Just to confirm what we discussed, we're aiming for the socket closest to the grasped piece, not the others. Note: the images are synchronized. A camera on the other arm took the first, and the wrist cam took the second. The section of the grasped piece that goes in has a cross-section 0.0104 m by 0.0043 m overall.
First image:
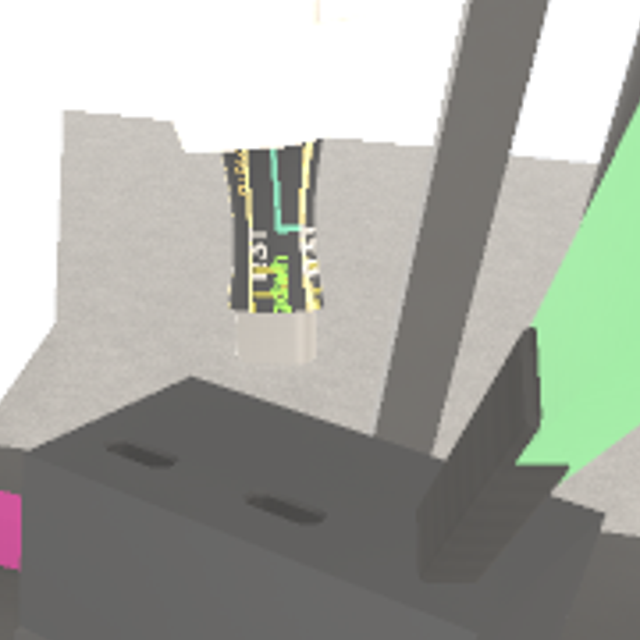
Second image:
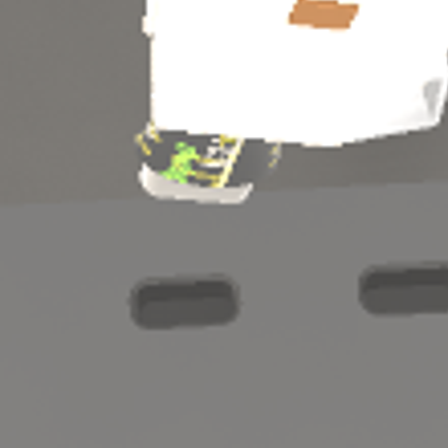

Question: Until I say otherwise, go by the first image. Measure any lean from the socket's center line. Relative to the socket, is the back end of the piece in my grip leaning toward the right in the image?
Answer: No
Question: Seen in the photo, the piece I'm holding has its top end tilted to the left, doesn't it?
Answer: Yes
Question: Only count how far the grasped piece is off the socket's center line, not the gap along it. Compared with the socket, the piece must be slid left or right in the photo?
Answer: Right
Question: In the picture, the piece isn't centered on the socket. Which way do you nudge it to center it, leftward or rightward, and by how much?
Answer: Rightward, 4.2 mm
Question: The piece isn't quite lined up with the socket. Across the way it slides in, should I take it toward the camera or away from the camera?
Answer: away
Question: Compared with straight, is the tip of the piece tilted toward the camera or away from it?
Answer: The tip is tilted 6° toward the camera.
